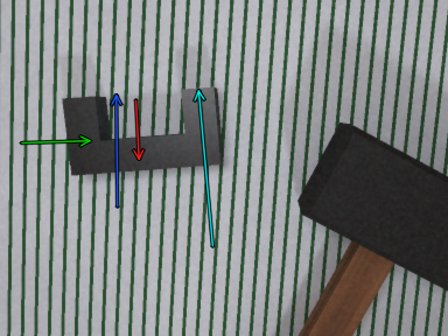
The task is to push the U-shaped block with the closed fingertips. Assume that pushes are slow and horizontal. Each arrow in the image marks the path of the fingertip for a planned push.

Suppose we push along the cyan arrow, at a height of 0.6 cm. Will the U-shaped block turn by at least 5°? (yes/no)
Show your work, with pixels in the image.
The push goes from (212, 246) to (198, 90).
In the image, it goes mostly up.
The center of mass is at (146, 138).
The push's line passes right of the center of mass.
Pushing up, right of the center of mass, turns it counterclockwise.
Answer: yes
